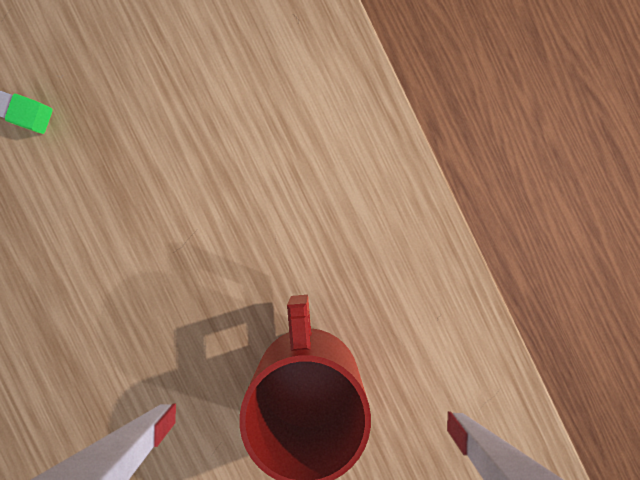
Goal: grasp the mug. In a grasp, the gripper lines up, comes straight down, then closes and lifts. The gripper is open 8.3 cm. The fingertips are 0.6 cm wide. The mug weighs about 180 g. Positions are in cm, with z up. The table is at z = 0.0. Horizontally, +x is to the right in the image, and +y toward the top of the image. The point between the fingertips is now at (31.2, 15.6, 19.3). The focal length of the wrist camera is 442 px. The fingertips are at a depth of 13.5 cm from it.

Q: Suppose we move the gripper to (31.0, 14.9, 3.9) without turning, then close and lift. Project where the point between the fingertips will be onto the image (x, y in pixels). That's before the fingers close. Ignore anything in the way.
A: (311, 332)

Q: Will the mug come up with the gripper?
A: Yes

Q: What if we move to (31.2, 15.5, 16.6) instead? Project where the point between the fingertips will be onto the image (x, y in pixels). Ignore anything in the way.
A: (312, 390)

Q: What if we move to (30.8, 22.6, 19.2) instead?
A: (299, 189)
